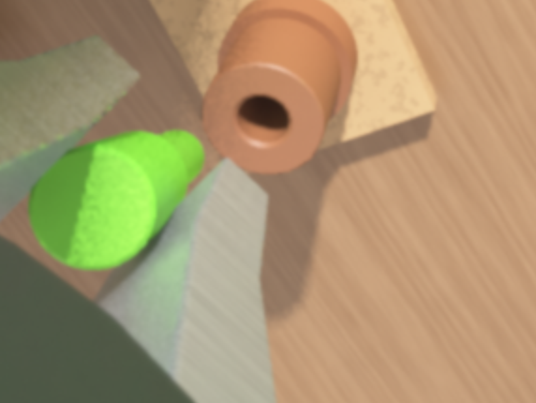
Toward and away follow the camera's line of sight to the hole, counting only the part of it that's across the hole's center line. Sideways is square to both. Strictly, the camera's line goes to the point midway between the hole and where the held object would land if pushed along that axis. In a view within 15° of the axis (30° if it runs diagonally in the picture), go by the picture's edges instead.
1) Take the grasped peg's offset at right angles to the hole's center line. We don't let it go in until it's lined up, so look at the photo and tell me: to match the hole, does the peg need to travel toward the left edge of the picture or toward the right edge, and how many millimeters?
Toward the right edge, 10 mm
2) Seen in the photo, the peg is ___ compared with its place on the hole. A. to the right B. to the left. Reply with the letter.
B
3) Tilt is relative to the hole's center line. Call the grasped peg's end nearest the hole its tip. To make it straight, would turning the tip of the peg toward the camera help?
Yes
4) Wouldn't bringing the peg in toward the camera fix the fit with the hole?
Yes
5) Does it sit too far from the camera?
Yes.
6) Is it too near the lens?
No
